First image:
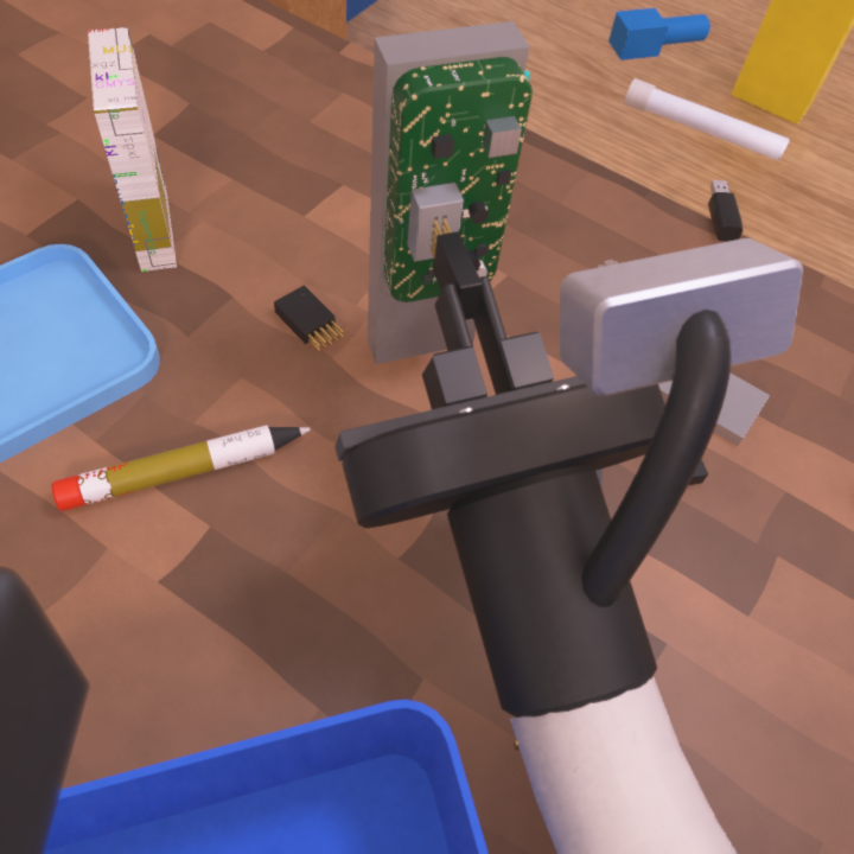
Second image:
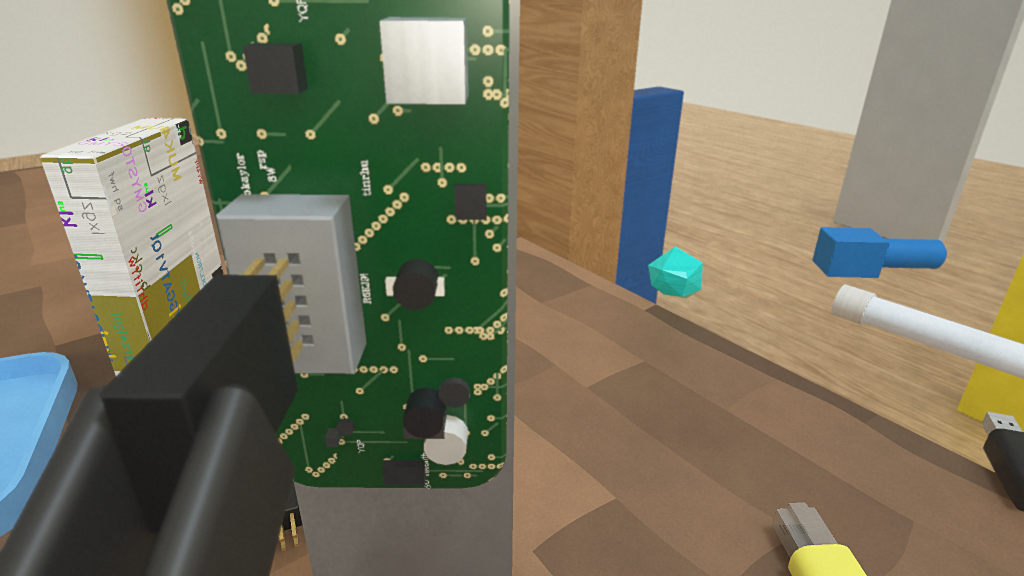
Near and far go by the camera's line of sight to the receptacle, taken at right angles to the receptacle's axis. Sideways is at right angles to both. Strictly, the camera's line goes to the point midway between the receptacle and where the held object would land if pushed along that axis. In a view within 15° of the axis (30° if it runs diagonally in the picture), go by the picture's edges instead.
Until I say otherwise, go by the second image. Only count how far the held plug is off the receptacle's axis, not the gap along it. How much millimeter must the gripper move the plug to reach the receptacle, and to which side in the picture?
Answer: 0.7 mm to the right
